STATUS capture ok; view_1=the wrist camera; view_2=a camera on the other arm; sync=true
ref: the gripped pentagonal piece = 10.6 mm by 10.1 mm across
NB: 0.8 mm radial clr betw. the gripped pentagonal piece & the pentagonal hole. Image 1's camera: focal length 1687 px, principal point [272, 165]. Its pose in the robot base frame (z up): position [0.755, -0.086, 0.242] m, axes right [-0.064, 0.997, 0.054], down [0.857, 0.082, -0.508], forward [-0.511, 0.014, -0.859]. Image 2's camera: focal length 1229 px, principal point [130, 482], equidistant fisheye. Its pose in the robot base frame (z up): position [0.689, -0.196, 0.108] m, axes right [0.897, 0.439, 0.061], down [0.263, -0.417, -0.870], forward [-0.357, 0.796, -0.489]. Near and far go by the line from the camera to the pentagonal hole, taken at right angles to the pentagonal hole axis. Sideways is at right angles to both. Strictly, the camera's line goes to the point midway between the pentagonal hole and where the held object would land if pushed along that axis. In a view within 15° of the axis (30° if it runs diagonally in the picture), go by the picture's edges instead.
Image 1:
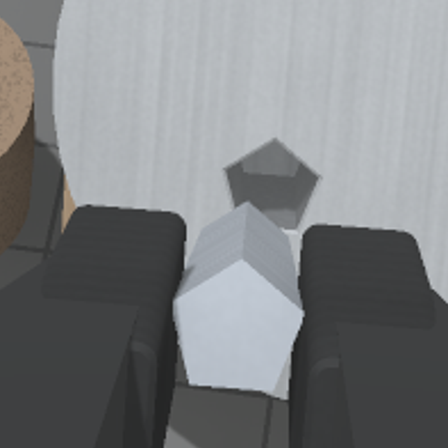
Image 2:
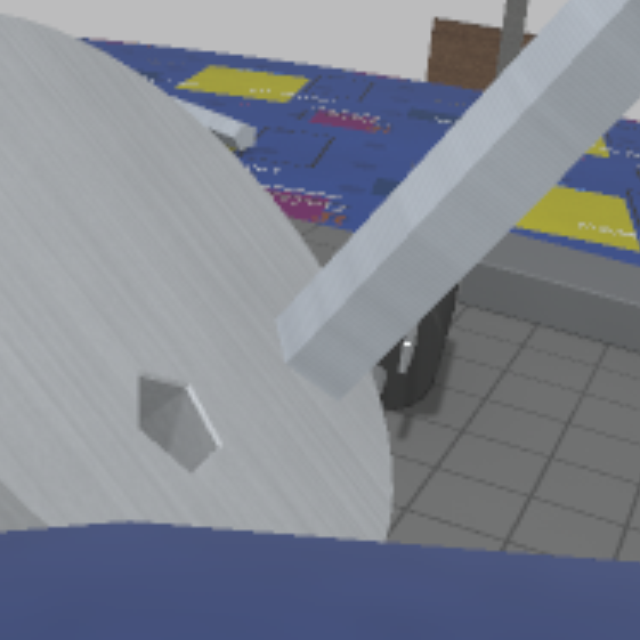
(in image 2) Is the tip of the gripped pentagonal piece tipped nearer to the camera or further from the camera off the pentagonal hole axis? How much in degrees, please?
further, 0.9°
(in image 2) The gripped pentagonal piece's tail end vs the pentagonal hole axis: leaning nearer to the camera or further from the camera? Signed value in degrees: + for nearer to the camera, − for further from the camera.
0.9
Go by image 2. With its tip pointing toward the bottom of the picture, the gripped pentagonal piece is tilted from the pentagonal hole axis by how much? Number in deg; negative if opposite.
9.9
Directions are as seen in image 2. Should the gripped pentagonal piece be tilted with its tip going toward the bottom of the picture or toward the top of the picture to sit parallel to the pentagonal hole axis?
up
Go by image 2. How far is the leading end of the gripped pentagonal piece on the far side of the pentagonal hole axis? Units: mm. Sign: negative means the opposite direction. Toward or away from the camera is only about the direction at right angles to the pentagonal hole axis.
-2.7
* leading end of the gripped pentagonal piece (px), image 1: [243, 246]
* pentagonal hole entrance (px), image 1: [270, 189]
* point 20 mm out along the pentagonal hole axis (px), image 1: [270, 227]
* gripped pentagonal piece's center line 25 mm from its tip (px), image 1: [241, 267]
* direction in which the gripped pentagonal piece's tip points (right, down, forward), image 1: [-0.01, -0.04, 1.00]
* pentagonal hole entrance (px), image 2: [177, 420]
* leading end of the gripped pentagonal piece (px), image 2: [315, 358]
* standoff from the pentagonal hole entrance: 19.7 mm
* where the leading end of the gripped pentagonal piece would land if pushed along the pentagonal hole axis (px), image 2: [182, 451]
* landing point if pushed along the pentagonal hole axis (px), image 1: [247, 208]
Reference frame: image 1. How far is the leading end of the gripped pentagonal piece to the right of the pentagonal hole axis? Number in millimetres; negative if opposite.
-3.2
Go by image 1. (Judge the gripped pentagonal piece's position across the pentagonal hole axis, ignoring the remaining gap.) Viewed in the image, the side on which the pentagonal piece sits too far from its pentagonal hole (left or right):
Left
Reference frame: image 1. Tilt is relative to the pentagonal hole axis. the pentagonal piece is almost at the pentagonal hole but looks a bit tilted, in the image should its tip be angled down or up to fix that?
its tip should be angled up.
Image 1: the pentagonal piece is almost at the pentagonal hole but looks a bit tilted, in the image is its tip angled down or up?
its tip is angled down.
